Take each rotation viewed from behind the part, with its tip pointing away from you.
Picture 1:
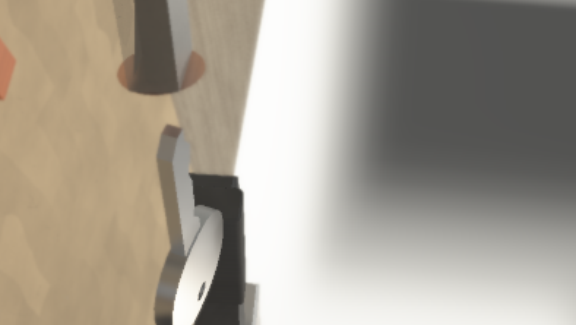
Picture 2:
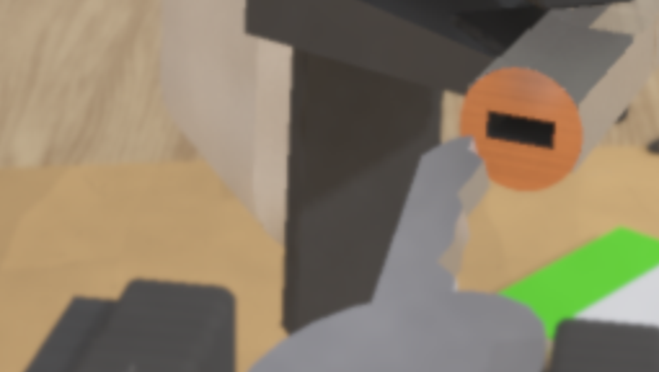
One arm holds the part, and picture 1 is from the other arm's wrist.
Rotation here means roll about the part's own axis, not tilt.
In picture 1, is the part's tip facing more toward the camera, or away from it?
toward
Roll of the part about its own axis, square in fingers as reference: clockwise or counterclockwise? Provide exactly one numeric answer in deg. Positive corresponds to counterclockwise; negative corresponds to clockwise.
15.0
